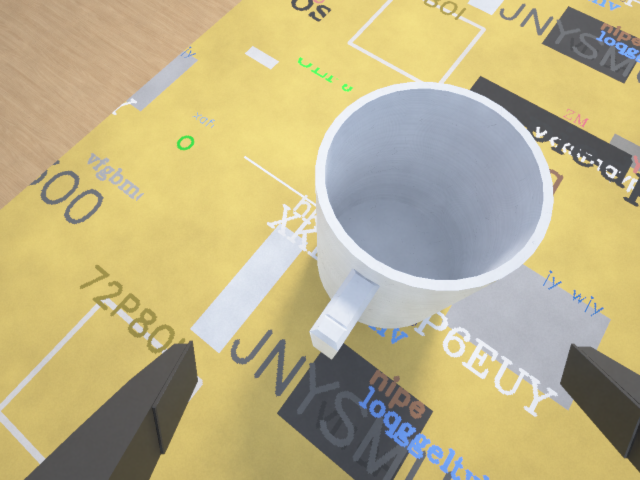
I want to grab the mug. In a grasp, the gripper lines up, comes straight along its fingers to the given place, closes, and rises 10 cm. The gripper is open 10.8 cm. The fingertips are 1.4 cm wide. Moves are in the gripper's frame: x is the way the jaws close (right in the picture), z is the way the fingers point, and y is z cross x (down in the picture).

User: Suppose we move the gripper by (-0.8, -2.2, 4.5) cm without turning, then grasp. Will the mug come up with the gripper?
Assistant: No

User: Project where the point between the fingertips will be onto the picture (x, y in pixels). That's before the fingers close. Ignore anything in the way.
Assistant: (344, 240)

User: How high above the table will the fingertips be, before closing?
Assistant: 9.0 cm

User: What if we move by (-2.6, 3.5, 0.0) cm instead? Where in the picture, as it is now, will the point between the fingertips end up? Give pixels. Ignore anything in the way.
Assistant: (294, 451)

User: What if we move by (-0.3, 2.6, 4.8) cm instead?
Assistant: (353, 340)

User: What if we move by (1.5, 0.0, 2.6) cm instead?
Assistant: (411, 316)

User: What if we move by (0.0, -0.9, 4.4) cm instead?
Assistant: (364, 271)
